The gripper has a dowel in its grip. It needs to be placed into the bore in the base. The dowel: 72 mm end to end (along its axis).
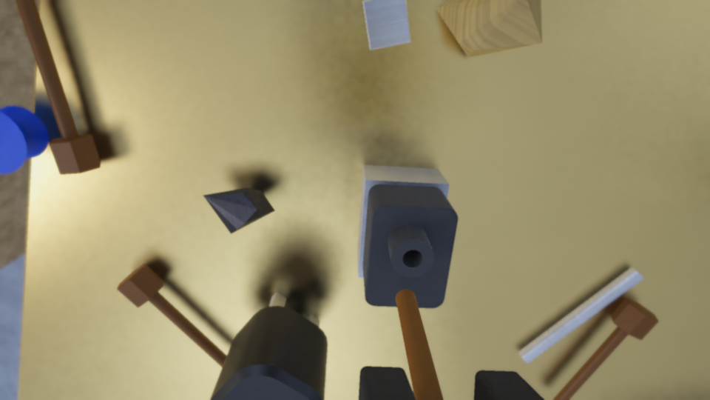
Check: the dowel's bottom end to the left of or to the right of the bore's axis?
left

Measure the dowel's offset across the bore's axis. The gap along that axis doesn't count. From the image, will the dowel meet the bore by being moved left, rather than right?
No

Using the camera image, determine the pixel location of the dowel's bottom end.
[405, 297]

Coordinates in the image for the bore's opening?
[412, 258]

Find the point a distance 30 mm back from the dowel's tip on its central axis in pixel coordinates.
[424, 379]

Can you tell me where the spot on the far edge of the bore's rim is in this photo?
[414, 267]

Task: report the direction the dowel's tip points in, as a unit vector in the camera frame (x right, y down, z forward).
[-0.02, -0.37, 0.93]

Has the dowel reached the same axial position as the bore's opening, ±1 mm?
no

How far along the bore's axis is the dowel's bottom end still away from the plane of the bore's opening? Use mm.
20 mm

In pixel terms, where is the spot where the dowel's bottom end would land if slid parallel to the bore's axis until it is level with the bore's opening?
[397, 261]
